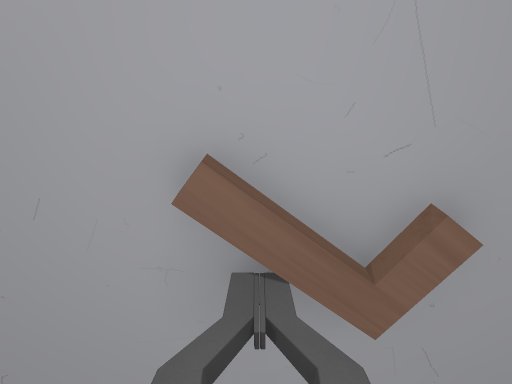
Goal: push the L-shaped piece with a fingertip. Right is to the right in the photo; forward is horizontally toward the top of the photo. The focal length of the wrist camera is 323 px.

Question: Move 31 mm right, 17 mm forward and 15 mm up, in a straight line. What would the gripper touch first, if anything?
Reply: The L-shaped piece

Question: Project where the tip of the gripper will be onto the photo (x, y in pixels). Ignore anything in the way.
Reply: [346, 266]

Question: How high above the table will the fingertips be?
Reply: 20 mm

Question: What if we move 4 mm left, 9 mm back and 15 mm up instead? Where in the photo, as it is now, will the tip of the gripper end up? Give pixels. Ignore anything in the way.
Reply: [250, 324]

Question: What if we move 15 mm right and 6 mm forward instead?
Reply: [296, 268]

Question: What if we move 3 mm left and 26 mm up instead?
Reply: [251, 326]
